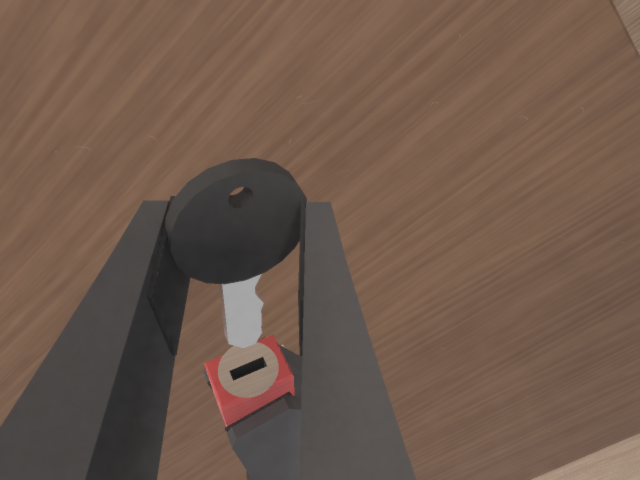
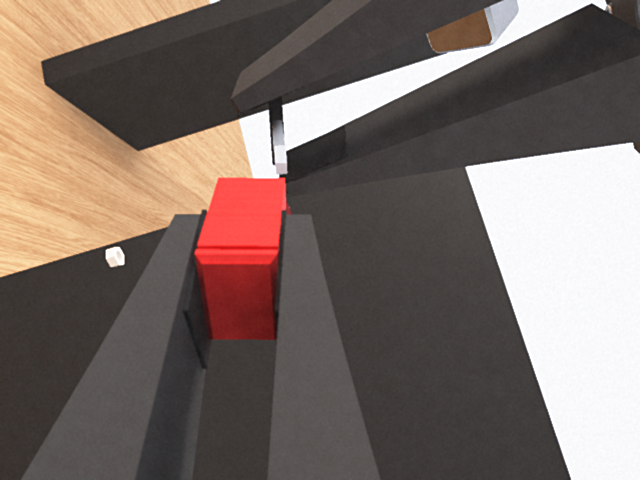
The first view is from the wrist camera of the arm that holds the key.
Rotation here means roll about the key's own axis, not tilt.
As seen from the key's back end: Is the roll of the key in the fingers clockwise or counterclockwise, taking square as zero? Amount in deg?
25° counterclockwise
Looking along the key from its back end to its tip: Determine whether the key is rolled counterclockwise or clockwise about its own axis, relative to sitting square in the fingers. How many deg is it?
25° counterclockwise
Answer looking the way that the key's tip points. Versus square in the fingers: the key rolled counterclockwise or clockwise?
Counterclockwise
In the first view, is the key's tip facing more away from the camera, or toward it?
Away
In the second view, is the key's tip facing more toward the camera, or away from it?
Toward
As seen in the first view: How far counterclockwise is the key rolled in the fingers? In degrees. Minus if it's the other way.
25
